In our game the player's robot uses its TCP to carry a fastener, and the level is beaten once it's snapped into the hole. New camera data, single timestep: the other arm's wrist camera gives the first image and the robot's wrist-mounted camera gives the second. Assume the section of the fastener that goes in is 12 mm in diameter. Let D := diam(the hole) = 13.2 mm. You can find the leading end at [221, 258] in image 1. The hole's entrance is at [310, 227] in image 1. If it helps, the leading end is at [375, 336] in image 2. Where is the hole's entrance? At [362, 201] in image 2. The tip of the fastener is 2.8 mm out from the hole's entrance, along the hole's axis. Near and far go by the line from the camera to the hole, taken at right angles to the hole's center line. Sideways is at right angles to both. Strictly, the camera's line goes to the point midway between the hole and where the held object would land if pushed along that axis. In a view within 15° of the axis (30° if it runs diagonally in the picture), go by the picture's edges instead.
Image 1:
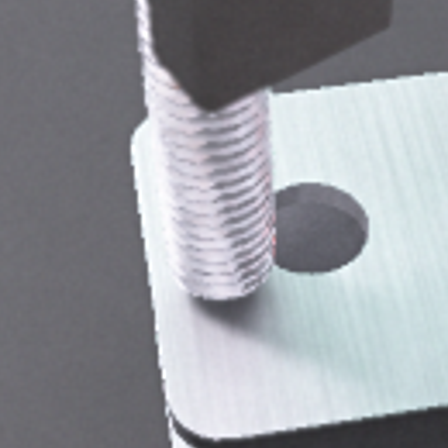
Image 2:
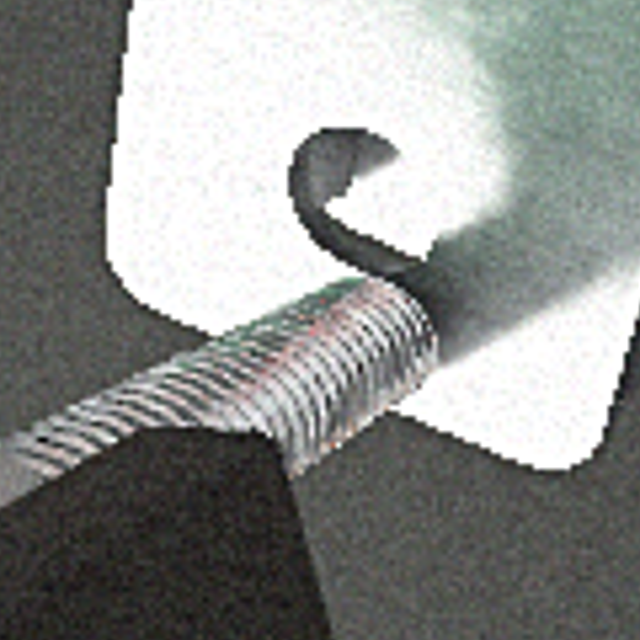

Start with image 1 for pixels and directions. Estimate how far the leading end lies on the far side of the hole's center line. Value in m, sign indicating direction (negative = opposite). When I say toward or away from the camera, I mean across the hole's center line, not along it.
-0.0060

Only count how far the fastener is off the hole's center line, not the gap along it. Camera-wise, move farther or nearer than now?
Farther

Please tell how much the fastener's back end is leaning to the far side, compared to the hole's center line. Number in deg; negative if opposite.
+1
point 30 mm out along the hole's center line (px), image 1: [311, 34]
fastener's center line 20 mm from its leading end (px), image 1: [211, 132]
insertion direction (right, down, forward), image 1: [0.00, 0.63, 0.78]
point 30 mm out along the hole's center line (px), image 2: [153, 292]
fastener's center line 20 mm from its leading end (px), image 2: [248, 410]
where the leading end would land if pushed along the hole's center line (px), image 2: [390, 327]
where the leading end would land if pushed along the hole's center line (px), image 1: [223, 273]
